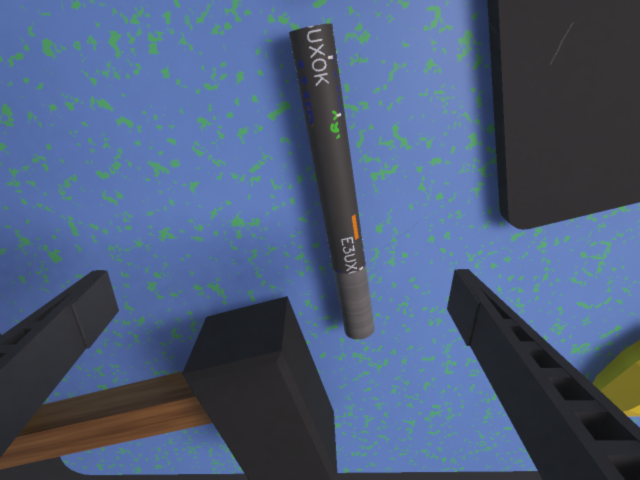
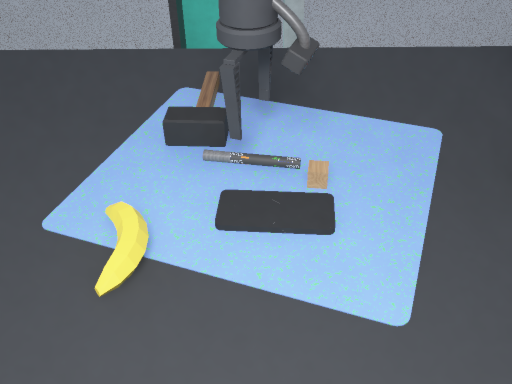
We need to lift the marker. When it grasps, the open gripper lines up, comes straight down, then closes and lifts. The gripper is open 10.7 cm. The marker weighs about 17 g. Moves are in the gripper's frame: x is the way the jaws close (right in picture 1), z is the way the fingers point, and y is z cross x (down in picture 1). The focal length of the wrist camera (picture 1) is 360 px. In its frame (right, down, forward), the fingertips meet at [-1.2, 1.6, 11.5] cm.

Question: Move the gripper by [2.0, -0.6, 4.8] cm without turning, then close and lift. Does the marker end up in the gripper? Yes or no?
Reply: No

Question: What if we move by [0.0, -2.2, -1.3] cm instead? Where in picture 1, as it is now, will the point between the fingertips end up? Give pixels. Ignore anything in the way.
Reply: [275, 249]

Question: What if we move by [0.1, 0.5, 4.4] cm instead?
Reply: [294, 244]
